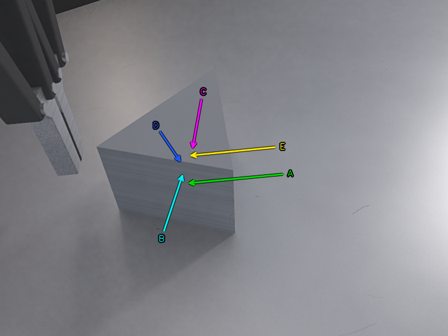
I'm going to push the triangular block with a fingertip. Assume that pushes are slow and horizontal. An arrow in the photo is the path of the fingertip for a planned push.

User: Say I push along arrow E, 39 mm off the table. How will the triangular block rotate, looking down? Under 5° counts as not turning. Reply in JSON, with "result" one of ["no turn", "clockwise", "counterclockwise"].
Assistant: {"result": "clockwise"}
